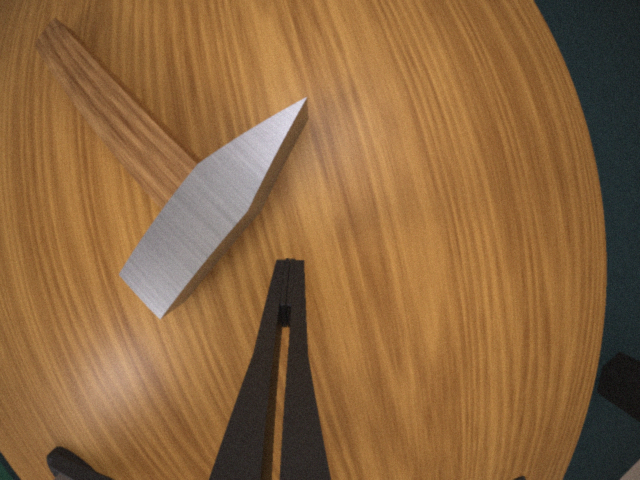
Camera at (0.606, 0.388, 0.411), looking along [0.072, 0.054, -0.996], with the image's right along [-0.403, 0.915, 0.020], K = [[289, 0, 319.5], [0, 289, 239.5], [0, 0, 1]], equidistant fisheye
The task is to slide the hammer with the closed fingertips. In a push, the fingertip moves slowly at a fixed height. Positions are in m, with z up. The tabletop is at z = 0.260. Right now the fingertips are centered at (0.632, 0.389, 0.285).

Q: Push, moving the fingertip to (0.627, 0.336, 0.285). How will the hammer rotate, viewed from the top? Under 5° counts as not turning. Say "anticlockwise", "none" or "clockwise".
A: none

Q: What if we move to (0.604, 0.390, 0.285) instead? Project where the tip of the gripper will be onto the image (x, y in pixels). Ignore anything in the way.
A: (321, 211)

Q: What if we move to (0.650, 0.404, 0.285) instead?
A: (307, 318)

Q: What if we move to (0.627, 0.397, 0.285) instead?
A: (313, 267)

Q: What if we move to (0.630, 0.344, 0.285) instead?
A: (203, 225)
